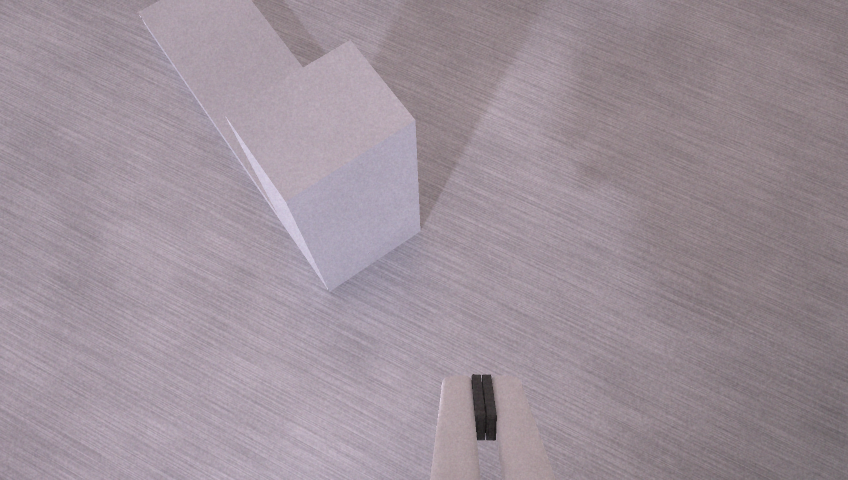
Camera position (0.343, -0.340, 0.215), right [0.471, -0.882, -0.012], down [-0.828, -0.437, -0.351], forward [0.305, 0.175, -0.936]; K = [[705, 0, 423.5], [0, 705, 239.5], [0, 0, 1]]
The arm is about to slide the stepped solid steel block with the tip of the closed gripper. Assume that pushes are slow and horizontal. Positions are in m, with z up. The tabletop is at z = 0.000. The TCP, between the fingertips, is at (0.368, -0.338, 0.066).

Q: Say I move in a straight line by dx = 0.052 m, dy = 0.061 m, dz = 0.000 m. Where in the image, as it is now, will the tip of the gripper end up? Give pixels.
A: (352, 80)

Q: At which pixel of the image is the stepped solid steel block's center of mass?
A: (305, 146)

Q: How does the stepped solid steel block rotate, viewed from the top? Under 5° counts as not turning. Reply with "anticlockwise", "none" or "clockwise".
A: anticlockwise
